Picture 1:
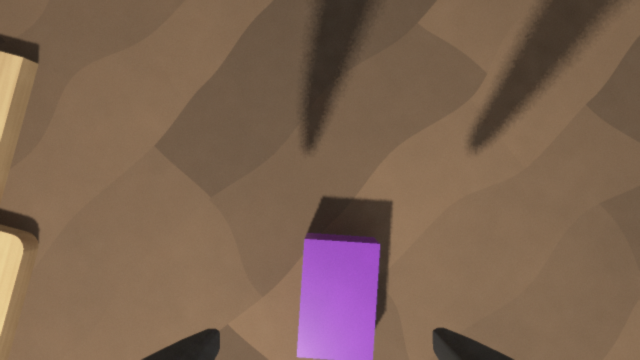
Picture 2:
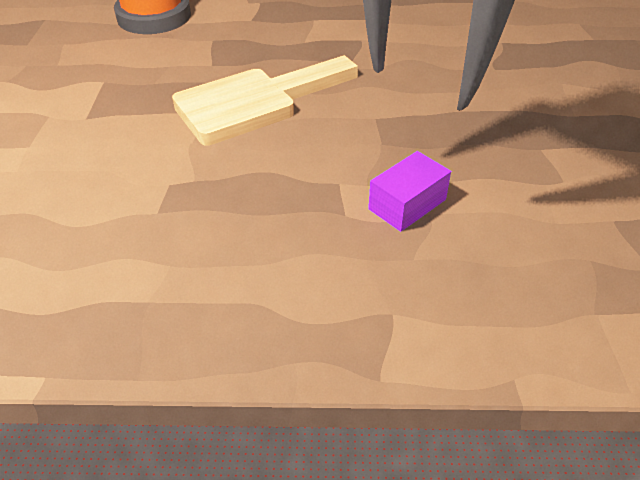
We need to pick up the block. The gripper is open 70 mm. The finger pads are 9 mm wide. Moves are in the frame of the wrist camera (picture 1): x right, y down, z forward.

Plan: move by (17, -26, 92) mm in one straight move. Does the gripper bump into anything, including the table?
No
